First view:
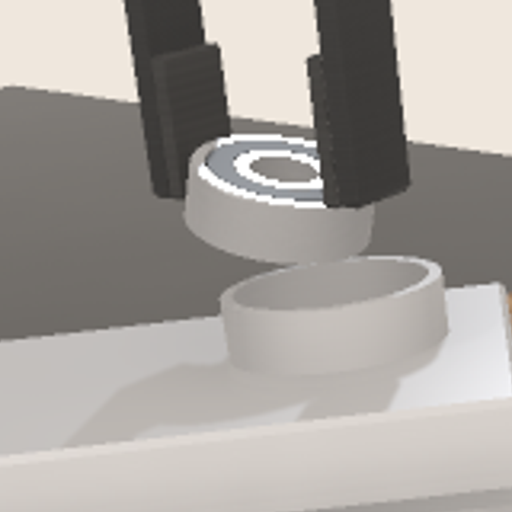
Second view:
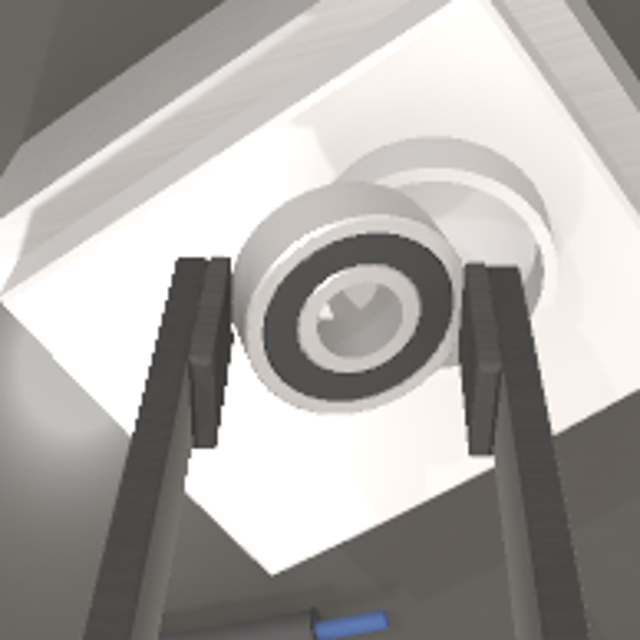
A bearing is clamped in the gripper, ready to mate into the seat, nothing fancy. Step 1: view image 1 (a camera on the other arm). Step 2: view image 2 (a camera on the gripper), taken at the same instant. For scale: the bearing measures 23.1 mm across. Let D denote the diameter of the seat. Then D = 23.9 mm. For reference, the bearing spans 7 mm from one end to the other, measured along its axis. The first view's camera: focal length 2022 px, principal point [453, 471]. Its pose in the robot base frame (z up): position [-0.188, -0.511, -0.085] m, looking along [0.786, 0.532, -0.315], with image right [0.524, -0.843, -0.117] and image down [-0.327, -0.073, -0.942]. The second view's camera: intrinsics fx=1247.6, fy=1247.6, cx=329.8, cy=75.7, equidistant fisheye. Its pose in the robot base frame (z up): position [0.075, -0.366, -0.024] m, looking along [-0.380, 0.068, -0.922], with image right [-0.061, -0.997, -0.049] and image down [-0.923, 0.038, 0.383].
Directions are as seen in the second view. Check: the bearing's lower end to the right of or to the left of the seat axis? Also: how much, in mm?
left, 9.9 mm

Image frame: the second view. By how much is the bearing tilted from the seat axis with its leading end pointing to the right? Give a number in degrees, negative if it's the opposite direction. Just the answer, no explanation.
-19

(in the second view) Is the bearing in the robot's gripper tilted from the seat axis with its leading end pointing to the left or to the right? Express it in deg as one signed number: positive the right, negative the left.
-19

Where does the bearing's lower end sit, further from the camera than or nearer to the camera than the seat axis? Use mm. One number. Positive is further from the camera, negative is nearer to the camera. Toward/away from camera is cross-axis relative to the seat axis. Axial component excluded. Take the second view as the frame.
-3.3

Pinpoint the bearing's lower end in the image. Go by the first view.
[277, 225]

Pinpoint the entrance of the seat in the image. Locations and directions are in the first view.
[330, 283]

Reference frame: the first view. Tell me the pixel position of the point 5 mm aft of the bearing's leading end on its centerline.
[282, 188]

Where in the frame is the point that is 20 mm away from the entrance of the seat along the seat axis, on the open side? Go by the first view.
[307, 118]

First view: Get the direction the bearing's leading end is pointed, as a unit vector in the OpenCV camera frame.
[-0.16, 0.86, 0.48]

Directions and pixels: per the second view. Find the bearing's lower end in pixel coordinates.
[338, 282]

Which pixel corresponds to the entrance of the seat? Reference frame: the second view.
[433, 279]

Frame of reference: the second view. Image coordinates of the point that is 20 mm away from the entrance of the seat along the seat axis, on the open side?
[438, 390]

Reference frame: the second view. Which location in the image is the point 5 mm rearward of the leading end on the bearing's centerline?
[353, 308]

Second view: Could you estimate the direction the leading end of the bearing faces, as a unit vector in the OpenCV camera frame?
[-0.28, -0.36, 0.89]

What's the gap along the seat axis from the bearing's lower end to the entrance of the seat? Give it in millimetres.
6.2 mm

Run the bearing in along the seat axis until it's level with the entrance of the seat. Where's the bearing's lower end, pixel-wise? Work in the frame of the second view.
[341, 252]

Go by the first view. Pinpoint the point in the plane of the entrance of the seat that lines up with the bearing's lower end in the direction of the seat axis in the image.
[284, 274]

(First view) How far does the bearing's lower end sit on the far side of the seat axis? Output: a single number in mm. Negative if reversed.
+8.9

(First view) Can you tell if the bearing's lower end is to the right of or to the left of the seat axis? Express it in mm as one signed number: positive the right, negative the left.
-5.4

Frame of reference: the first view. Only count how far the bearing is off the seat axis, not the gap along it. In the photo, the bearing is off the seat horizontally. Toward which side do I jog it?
The right side
